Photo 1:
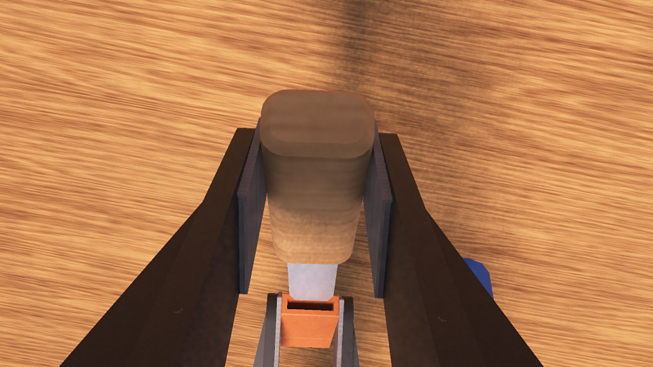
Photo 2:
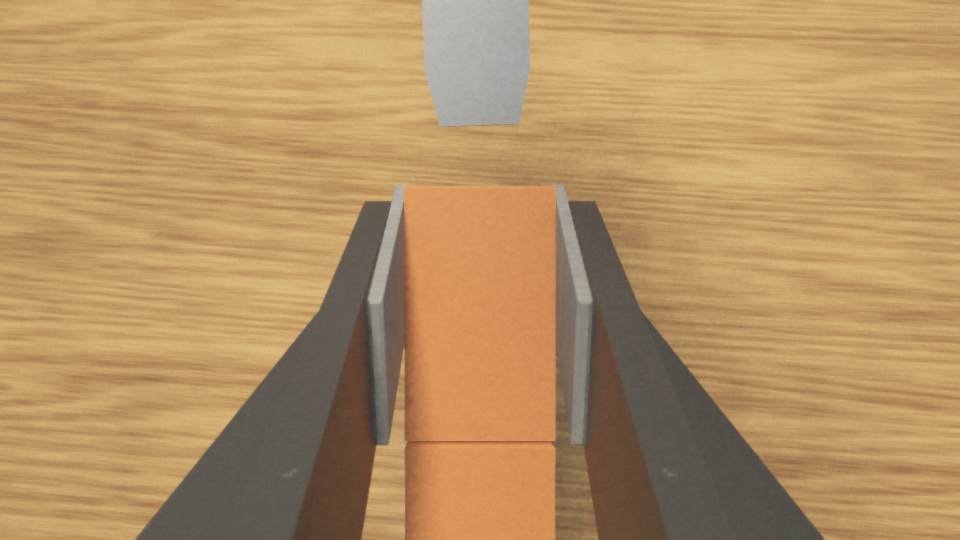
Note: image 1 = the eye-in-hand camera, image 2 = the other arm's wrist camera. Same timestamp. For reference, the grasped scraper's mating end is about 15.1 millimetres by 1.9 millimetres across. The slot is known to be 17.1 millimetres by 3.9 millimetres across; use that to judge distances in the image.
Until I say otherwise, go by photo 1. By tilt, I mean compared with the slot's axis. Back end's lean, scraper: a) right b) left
b

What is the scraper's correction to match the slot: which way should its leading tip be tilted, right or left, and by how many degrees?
Left, 2 degrees

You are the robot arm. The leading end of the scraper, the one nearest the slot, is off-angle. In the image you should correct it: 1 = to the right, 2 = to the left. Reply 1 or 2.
2
